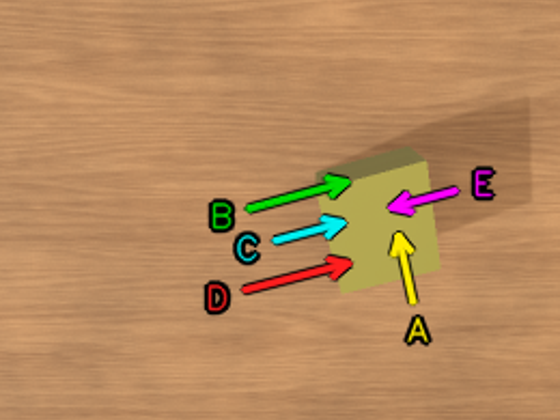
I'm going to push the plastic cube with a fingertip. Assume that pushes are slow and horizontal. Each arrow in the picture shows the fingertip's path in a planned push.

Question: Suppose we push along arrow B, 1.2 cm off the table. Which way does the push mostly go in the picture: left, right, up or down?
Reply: right

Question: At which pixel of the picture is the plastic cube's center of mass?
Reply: [375, 218]

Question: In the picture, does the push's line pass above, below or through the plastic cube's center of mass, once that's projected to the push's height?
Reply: Above it

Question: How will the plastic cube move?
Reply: It slides, and turns clockwise by about 30° (seen from above).
